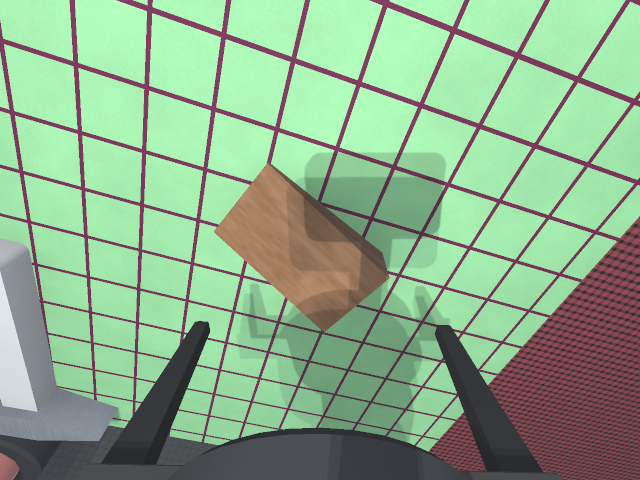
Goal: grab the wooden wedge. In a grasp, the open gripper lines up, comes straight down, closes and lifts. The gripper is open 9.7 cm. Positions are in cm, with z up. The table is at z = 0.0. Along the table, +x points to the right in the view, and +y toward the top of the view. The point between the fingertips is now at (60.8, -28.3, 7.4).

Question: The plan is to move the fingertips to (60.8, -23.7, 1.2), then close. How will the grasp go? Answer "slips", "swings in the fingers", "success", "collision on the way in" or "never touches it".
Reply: never touches it
